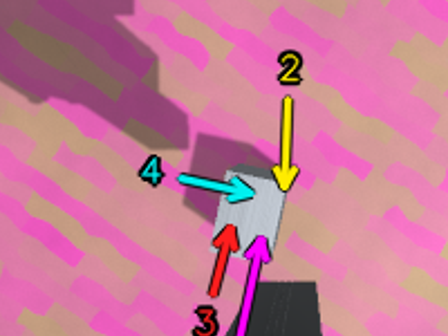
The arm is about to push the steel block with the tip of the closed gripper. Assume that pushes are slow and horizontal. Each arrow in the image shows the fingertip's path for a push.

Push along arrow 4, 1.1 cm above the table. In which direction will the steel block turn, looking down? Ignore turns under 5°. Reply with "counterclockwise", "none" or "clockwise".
clockwise
